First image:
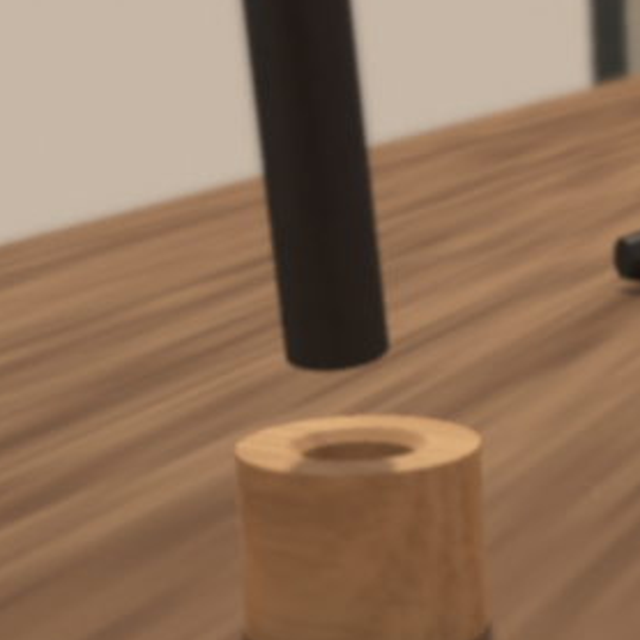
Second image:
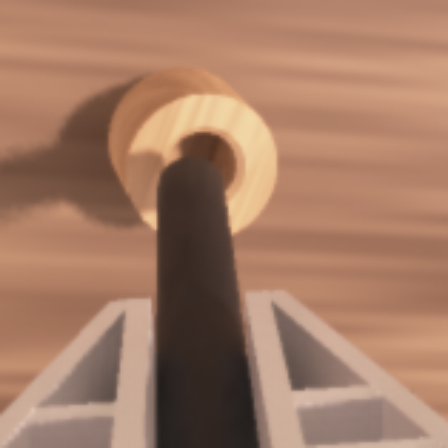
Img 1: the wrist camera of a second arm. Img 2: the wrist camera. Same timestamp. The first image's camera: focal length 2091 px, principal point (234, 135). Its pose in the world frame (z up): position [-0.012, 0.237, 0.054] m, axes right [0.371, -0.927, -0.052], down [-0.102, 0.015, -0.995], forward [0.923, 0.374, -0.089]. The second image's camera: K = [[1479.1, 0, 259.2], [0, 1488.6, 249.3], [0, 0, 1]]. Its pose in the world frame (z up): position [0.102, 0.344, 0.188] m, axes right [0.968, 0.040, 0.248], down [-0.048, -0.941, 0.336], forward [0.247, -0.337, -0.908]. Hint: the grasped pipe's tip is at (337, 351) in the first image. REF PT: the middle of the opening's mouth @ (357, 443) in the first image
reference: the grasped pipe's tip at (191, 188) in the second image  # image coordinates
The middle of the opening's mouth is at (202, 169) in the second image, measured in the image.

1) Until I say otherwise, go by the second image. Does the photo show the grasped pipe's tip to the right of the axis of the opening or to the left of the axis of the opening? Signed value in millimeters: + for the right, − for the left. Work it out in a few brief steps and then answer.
Leading end at (191, 188), opening at (202, 169)
Gap along the axis ≈ 8.0 mm
Pushed straight in, it lands at (178, 169)
Its miss has a component of 24.8 px to the left
Scale that way ≈ 7.84 px/mm
Offset = 24.8 / 7.84 = 3.2 mm
Answer: -3.2
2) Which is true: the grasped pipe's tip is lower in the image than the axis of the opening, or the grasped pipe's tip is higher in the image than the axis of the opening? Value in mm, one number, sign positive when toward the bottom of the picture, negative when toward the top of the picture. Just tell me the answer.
-0.3
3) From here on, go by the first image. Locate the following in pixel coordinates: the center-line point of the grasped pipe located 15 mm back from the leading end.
(315, 165)
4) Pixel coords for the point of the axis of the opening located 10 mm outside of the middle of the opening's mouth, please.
(351, 318)
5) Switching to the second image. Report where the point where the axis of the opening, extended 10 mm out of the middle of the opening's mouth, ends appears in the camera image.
(220, 193)
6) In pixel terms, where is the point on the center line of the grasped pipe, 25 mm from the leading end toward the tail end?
(195, 261)
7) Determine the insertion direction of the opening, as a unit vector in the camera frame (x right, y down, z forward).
[-0.25, -0.34, 0.91]
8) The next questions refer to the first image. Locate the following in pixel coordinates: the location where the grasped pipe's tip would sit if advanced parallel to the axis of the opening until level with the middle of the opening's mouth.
(342, 453)
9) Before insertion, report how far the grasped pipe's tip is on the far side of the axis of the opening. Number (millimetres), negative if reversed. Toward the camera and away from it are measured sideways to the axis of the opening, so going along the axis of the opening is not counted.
-2.9
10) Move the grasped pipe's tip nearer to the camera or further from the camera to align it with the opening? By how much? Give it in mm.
further, 2.9 mm
